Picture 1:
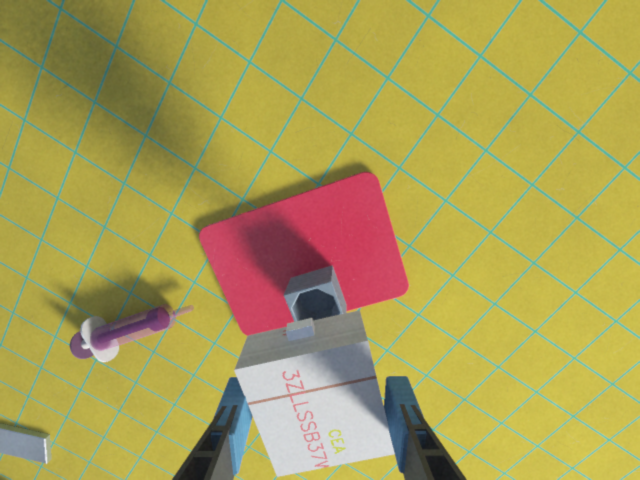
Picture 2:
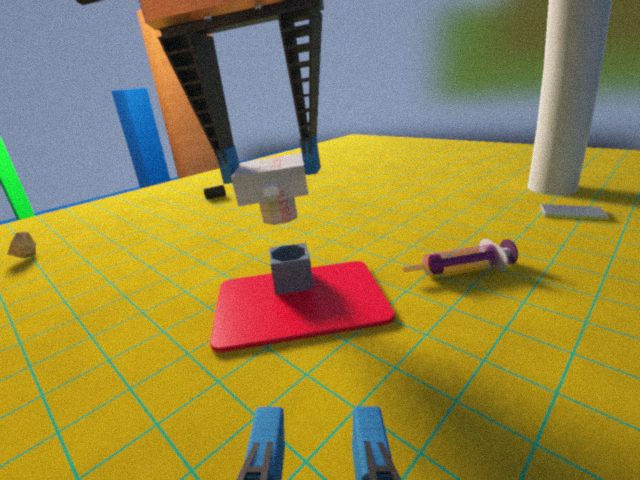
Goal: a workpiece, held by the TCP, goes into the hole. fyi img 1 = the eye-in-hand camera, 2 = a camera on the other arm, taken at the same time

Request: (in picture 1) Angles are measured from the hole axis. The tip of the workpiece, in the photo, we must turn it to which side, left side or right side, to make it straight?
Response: right

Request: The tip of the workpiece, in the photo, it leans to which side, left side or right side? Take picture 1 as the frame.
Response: left

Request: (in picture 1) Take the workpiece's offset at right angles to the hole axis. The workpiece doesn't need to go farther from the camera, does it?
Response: No, it doesn't.

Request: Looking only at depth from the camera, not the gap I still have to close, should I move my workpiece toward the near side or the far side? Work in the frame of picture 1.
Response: Toward the near side.

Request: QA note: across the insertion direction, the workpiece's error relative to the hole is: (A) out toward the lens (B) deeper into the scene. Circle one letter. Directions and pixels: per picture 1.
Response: B

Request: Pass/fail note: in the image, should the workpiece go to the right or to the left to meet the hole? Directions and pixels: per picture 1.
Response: To the left

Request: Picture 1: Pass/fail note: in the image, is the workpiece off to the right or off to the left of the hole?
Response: Off to the right
